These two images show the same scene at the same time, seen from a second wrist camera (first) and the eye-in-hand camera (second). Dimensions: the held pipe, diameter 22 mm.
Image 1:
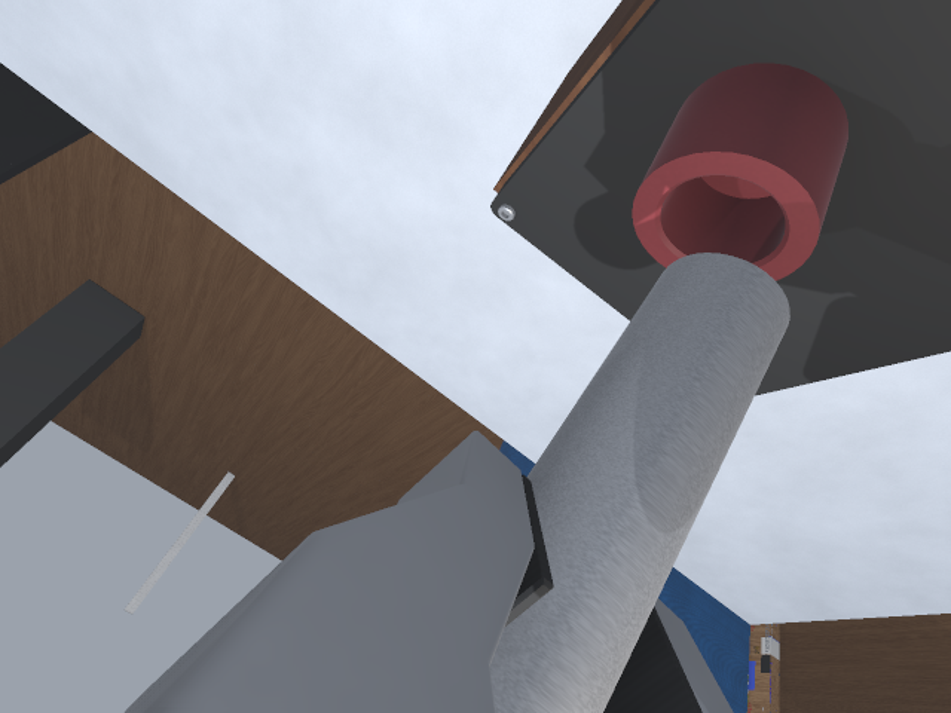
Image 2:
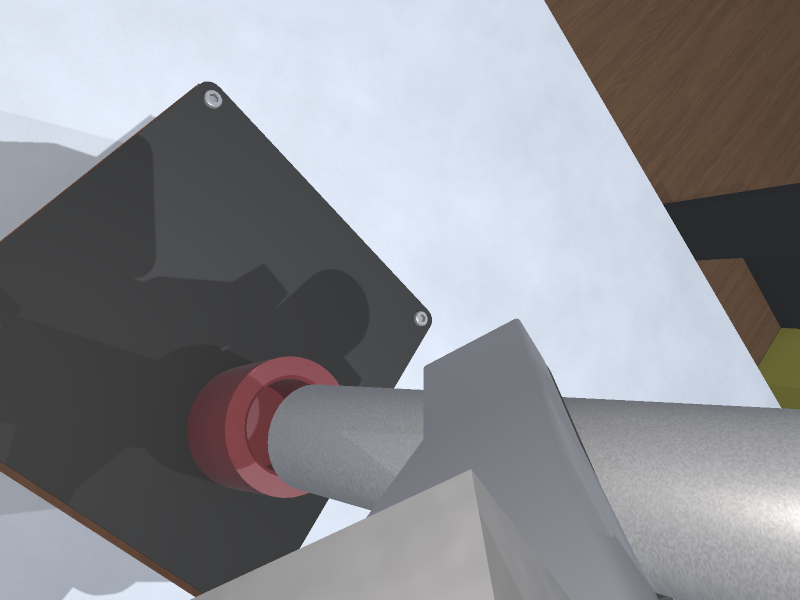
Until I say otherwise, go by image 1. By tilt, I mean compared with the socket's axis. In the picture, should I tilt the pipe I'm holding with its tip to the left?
Yes
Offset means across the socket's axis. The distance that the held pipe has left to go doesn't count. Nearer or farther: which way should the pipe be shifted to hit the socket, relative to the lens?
Farther
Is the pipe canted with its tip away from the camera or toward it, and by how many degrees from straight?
Tip away from the camera, 4.8°
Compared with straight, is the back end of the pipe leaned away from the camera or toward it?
Toward the camera
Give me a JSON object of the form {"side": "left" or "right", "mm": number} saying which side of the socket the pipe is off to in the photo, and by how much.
{"side": "right", "mm": 5.2}
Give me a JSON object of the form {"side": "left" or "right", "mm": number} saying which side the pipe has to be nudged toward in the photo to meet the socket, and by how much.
{"side": "left", "mm": 5.2}
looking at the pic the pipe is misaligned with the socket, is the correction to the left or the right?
to the left
